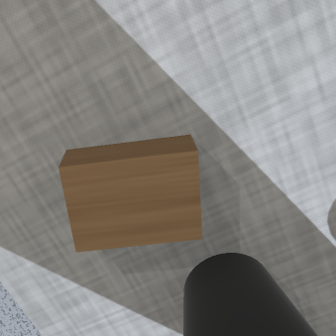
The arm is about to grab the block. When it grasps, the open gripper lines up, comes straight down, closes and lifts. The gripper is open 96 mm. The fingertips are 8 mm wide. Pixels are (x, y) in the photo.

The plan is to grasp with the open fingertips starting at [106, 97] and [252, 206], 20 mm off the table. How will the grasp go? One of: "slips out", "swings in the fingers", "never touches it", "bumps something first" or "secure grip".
slips out
